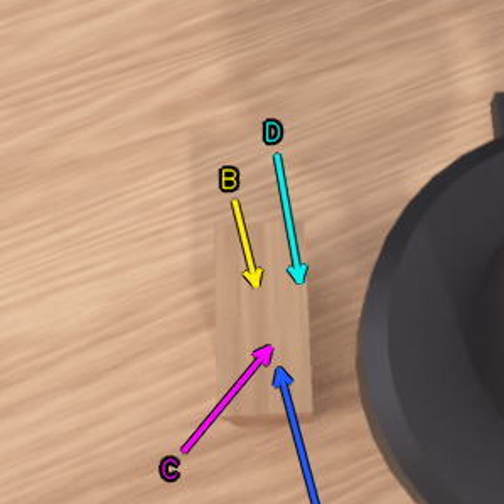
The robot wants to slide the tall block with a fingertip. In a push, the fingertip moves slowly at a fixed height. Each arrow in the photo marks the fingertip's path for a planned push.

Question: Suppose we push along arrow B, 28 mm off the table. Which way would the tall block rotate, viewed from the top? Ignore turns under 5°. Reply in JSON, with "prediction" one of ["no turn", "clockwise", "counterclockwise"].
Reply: {"prediction": "no turn"}
